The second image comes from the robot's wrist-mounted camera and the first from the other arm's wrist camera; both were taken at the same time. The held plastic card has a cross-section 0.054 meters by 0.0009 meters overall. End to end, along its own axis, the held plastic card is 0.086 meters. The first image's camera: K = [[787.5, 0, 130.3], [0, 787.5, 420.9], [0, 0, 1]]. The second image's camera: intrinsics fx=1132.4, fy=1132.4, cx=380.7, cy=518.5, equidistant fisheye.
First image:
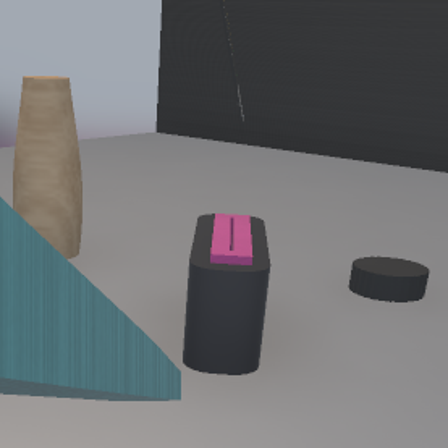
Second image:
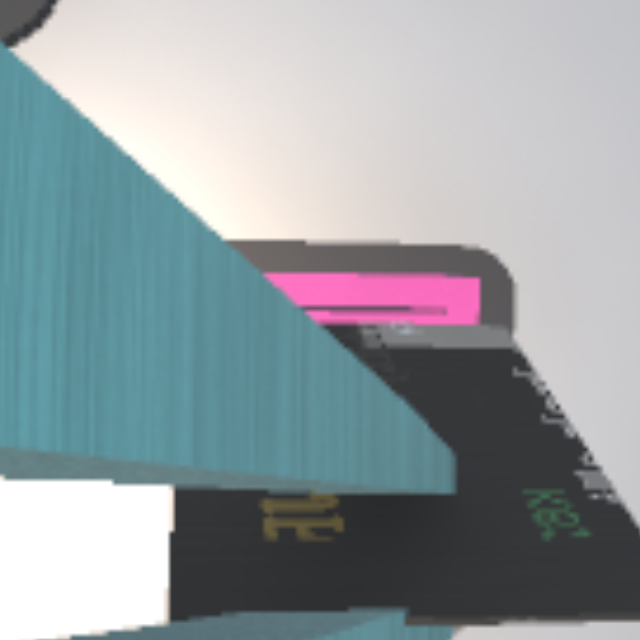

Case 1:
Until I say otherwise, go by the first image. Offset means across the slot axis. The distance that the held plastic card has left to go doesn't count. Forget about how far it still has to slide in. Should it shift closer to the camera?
No

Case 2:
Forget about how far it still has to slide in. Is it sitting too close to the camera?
Yes

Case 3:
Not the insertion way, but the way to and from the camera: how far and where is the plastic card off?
1.6 mm too close to the camera

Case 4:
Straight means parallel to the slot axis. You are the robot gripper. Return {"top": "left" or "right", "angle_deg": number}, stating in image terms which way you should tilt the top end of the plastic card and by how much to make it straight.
{"top": "right", "angle_deg": 16}

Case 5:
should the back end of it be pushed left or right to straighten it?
right
